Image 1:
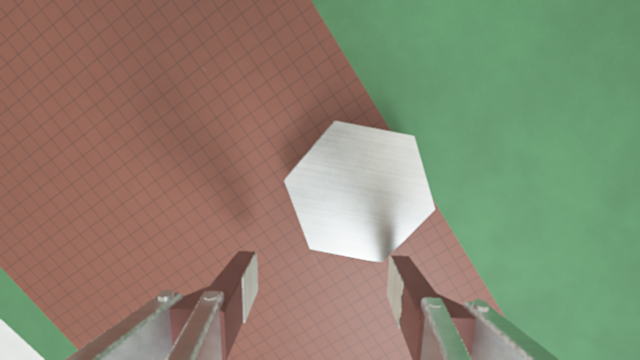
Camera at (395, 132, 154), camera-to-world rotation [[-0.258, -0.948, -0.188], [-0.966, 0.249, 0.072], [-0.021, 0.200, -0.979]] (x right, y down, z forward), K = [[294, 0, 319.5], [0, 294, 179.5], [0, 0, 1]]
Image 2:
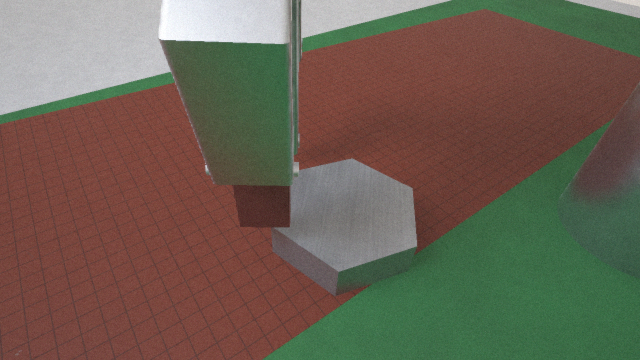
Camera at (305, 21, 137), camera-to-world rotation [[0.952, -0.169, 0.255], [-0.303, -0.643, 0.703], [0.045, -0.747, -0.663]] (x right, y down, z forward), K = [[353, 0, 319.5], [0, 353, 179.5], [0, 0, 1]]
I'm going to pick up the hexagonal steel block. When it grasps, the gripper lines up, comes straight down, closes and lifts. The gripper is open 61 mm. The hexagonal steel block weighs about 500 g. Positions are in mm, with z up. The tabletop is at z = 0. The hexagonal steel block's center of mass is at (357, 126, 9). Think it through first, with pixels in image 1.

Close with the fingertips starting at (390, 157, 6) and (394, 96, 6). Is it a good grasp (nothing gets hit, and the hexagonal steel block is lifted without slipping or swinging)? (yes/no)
Open fingertips: (280, 142) and (398, 102)
Their height above the table: 6 mm
Way in: clear.
The fingers overlap it by 12 mm from their tips.
They meet a corner or a slope.
That's too steep for friction to hold.
Answer: no
